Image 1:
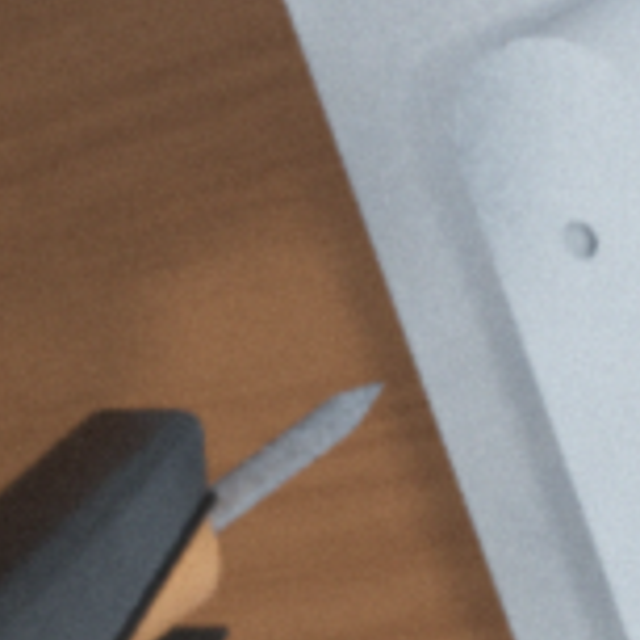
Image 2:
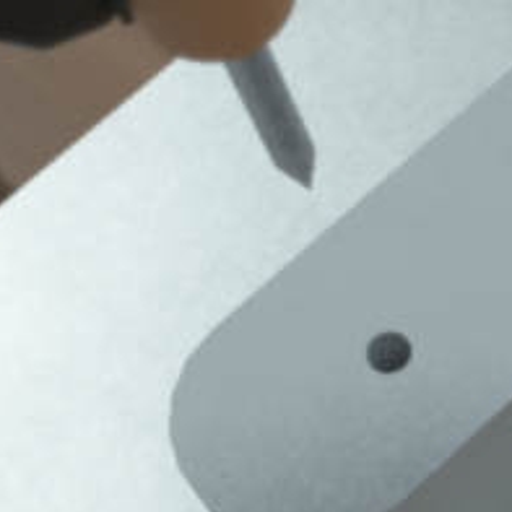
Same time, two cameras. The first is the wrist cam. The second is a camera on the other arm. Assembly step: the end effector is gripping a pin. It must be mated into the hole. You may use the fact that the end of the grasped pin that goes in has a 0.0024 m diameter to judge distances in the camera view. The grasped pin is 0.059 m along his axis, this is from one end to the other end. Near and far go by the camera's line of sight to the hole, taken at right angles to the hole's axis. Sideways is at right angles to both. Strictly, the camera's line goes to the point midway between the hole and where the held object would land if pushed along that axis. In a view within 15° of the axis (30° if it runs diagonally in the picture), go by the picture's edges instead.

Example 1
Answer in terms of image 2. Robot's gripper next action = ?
It's lined up and straight, so push it straight in.
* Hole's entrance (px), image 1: (579, 240)
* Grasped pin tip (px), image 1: (379, 385)
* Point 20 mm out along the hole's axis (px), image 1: (403, 369)
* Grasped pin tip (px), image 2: (308, 186)
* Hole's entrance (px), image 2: (389, 352)
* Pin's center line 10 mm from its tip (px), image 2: (262, 89)
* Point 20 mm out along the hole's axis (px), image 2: (316, 203)
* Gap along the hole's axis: 0.022 m
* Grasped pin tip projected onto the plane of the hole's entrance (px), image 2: (390, 354)
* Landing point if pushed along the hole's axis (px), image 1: (578, 240)
